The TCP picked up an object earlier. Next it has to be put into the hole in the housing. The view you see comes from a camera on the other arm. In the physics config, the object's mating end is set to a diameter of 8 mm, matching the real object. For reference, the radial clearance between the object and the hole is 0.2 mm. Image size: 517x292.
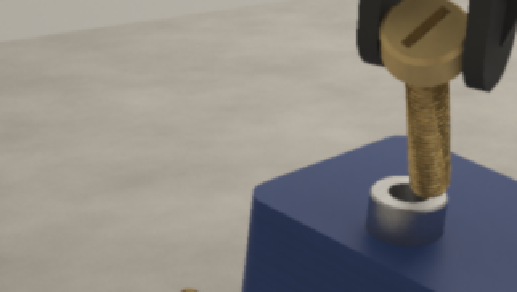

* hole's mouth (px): (409, 192)
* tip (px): (430, 181)
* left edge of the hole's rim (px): (387, 189)
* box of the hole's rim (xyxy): [387, 182, 431, 202]
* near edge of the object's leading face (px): (429, 199)
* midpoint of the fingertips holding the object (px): (433, 72)
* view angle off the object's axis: 33.0 degrees
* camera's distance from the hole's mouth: 24.1 cm
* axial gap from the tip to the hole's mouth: 3.3 mm
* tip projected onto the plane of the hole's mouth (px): (427, 197)
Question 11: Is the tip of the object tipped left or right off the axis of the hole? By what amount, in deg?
5.7 degrees right
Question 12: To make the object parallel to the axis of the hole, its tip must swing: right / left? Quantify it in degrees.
5.7 degrees left
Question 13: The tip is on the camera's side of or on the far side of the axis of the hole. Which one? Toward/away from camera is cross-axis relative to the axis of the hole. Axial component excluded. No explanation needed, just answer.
camera's side
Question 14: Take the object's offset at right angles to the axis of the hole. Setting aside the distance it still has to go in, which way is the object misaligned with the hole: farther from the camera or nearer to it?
Nearer
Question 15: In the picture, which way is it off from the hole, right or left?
right
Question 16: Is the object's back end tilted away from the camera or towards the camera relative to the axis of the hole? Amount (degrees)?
32.6 degrees towards
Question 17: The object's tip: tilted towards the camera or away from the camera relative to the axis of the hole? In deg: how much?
32.6 degrees away
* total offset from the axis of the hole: 3.8 mm
